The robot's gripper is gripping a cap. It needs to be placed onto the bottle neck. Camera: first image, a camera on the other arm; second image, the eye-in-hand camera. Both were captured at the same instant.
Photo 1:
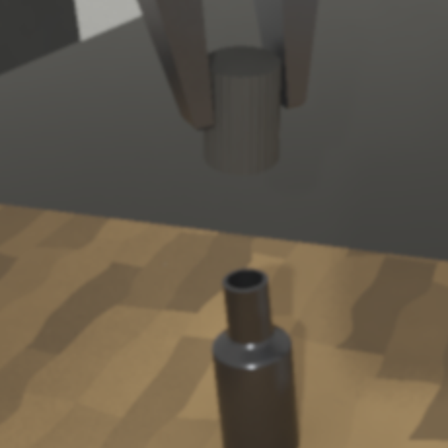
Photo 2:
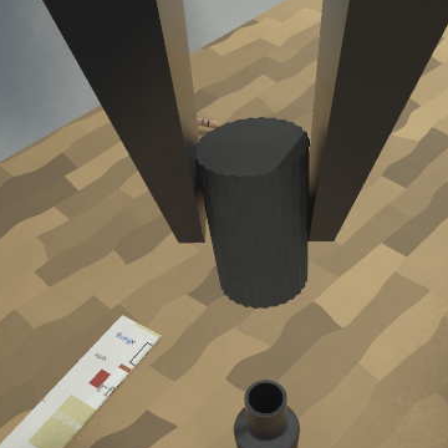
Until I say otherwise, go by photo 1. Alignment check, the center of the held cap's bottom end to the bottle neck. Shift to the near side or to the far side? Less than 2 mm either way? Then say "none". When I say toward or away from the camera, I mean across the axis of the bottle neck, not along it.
far side

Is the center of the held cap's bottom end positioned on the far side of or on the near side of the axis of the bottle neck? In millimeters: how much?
7.1 mm to the near side

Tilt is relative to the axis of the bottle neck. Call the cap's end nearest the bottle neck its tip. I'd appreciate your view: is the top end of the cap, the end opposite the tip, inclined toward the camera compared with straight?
Yes

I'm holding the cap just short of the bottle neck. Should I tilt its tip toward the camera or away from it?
Toward the camera.

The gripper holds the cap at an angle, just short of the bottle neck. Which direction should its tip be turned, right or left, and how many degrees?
Right, 5.1 degrees

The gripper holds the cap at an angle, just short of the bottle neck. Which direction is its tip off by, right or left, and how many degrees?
Left, 5.1 degrees
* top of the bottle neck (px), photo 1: [245, 279]
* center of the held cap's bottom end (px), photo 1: [241, 156]
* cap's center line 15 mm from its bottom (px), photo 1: [241, 101]
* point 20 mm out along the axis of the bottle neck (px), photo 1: [238, 210]
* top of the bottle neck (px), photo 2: [265, 397]
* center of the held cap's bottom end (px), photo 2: [263, 277]
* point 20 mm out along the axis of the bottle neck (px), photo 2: [264, 356]
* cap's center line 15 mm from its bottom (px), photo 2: [257, 208]
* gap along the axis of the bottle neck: 38.0 mm
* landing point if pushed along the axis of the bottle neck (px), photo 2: [266, 375]
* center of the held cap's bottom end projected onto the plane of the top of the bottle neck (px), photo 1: [254, 292]

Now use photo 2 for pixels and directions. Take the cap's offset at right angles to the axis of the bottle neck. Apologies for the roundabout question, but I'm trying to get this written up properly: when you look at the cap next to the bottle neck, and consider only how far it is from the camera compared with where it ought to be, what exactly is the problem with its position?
It's too far from the camera

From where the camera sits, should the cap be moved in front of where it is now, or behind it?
in front
